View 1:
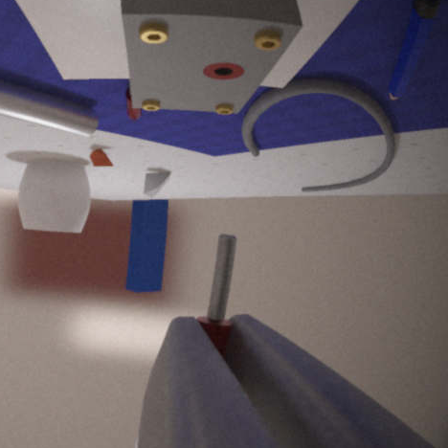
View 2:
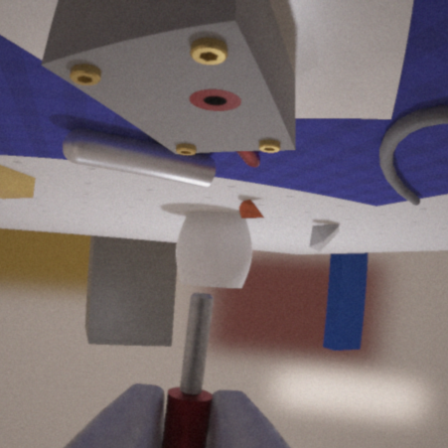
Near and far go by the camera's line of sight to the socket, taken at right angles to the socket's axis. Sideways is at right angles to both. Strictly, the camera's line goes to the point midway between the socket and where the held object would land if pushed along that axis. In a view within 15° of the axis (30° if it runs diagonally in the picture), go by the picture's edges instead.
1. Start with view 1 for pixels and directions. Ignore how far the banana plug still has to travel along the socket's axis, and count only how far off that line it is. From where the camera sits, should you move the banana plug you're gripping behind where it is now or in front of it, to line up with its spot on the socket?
Behind
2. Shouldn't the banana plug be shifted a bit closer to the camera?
No
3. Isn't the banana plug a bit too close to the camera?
Yes
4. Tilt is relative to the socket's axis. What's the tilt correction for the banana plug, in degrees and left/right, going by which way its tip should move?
2.2° left
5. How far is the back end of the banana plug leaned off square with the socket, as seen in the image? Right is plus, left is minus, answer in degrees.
-2.2°
